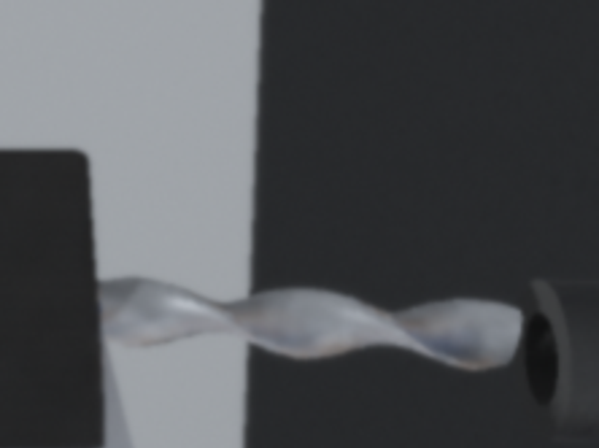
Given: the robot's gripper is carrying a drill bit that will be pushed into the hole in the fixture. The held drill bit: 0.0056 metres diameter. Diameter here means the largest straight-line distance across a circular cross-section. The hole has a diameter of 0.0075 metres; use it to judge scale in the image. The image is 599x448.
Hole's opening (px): [541, 358]
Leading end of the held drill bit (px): [512, 336]
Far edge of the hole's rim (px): [524, 358]
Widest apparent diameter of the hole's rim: 95 px
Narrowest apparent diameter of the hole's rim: 33 px
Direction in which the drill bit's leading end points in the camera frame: [1.00, 0.08, 0.05]
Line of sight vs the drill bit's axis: 69 degrees
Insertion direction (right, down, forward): [1.00, 0.03, 0.03]
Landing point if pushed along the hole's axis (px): [536, 337]
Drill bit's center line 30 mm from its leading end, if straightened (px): [145, 326]

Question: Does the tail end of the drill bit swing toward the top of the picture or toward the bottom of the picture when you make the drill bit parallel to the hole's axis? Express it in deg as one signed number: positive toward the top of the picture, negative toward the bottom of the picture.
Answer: -2

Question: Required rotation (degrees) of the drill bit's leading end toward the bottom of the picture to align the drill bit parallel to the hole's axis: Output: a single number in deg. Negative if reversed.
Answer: -2

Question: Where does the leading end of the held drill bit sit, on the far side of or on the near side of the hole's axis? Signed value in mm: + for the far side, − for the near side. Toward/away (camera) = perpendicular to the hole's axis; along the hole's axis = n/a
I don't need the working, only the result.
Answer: +0.9

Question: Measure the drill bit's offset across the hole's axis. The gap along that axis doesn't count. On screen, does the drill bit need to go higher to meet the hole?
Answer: No

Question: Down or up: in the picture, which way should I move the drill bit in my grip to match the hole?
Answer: down

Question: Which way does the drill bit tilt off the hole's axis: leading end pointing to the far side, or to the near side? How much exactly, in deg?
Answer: Far side, 2 degrees

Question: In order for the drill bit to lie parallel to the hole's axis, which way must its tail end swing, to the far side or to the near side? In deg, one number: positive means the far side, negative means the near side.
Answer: +2
